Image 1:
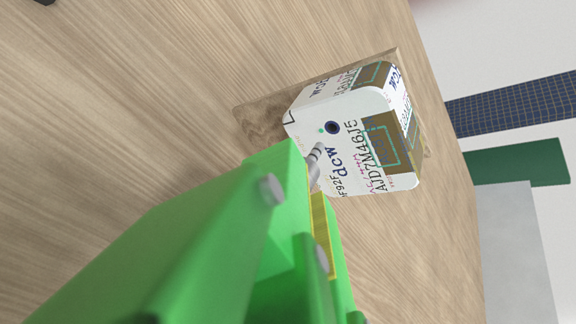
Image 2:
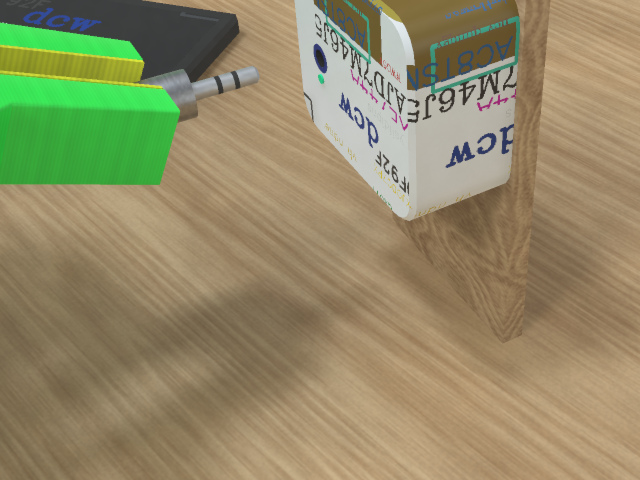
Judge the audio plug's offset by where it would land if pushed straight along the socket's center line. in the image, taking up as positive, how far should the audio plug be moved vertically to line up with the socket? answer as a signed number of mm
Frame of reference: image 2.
-1.0 mm
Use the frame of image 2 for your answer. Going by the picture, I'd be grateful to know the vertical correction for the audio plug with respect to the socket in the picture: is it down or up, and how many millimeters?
Down, 1.0 mm
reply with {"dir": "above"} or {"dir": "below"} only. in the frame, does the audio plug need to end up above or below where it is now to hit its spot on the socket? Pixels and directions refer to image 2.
{"dir": "below"}
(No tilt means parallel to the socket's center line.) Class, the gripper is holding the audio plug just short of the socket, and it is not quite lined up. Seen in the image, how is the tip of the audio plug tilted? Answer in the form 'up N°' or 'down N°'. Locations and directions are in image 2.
down 2°
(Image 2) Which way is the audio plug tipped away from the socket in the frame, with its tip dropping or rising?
dropping
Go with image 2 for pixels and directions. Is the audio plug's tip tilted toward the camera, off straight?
Yes.
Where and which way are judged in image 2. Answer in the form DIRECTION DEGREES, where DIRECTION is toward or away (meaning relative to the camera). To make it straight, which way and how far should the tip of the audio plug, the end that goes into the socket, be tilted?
away 3
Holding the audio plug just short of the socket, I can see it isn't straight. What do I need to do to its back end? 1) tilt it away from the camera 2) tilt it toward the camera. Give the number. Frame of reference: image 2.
2
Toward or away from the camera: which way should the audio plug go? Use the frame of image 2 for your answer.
Toward the camera
